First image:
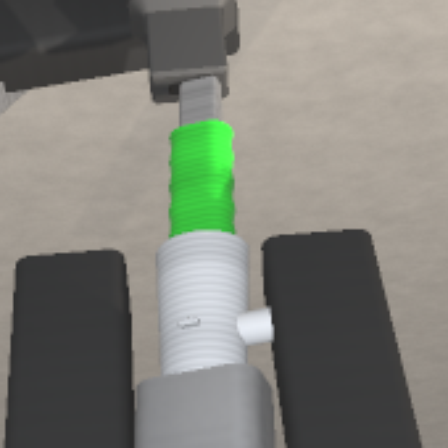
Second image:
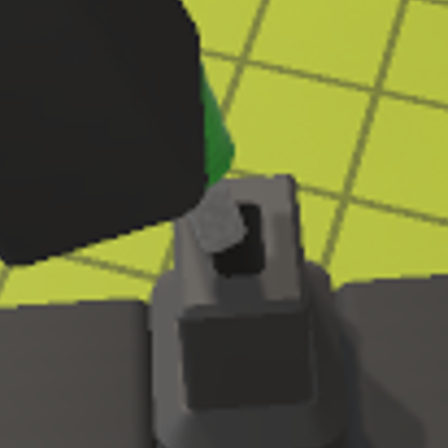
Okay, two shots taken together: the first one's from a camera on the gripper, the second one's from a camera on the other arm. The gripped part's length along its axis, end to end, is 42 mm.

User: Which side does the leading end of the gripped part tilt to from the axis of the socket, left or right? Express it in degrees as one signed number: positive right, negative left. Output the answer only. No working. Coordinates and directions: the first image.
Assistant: 4
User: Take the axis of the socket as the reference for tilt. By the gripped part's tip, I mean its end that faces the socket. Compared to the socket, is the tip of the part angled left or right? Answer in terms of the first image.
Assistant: Right.
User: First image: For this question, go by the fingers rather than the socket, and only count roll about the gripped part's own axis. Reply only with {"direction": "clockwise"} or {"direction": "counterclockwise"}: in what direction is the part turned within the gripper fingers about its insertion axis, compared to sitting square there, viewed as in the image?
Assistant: {"direction": "counterclockwise"}
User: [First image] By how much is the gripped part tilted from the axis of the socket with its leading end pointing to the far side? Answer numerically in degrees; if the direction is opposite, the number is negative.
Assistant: 11
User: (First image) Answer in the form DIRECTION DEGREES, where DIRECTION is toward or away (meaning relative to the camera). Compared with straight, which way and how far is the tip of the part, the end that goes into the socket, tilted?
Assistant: away 11
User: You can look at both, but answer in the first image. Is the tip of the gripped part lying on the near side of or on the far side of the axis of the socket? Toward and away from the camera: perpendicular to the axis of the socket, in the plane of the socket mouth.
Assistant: near side
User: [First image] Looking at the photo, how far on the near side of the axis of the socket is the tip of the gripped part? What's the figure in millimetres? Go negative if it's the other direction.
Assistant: 1.0
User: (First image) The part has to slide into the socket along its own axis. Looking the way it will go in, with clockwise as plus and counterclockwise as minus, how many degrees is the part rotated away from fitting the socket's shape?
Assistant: -18°
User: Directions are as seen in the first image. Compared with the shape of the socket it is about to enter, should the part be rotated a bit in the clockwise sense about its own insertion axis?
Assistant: Yes
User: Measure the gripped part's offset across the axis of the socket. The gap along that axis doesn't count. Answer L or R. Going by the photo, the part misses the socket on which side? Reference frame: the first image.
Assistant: R
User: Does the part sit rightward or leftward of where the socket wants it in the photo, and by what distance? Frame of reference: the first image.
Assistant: Rightward, 1.1 mm
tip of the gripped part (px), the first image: (200, 85)
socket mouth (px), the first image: (189, 88)
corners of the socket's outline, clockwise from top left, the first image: (167, 83), (210, 80), (211, 92), (169, 96)
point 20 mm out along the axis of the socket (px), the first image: (209, 297)
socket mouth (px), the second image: (237, 238)
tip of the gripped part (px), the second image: (213, 216)
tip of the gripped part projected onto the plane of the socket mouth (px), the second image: (214, 221)
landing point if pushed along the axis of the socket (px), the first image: (200, 82)
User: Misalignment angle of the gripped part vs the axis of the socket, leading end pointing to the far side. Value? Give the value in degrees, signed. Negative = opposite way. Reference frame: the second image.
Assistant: 4
